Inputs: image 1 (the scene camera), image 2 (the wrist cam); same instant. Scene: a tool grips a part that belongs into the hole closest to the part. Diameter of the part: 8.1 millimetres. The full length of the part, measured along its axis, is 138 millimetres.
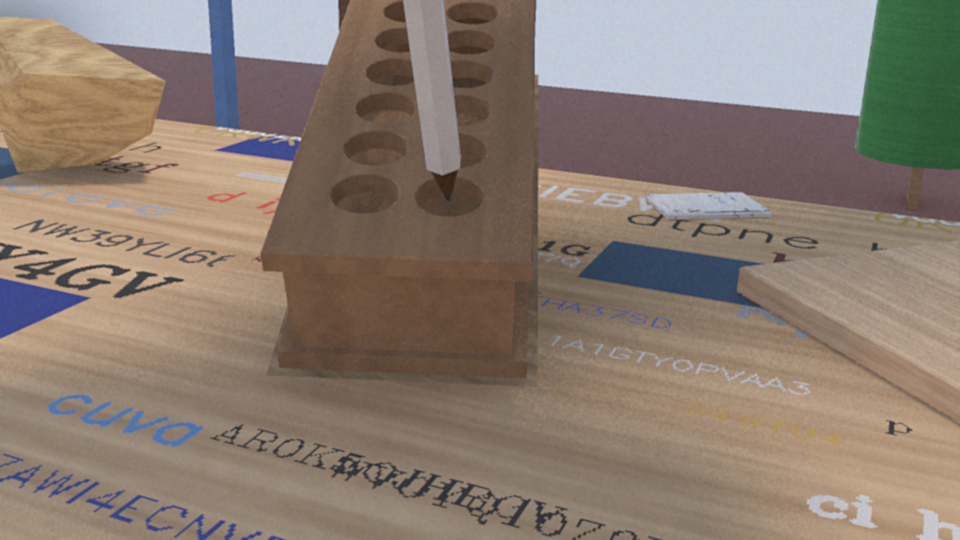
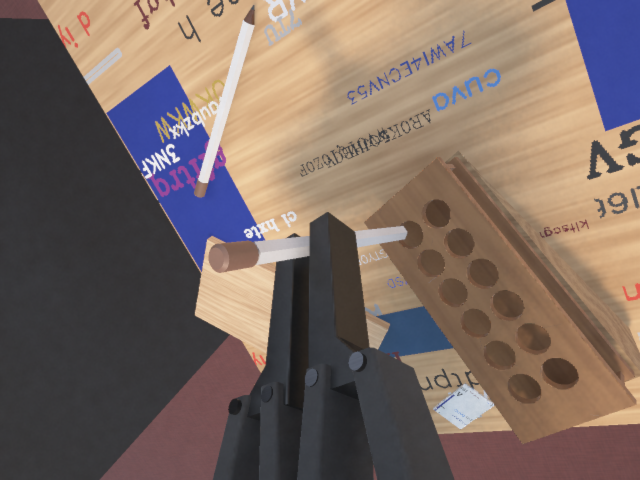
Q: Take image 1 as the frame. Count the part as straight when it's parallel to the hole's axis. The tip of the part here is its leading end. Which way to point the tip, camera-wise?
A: Toward the camera.

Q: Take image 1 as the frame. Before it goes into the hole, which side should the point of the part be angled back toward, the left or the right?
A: It should be angled back toward the left.

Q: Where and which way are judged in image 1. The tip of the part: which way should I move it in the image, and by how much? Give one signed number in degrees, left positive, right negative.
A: 5°

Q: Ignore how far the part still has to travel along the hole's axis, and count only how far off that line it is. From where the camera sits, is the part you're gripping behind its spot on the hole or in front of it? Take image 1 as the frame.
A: In front
